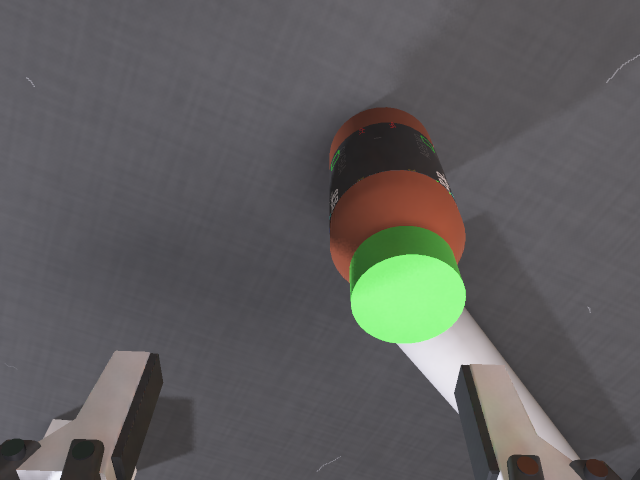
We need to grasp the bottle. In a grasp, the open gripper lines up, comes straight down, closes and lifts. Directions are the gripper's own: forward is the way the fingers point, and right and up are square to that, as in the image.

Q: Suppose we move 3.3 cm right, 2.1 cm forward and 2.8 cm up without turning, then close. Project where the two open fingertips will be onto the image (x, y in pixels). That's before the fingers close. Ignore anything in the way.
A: (289, 244) and (578, 255)

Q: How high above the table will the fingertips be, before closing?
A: 6.2 cm

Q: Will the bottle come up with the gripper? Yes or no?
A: Yes
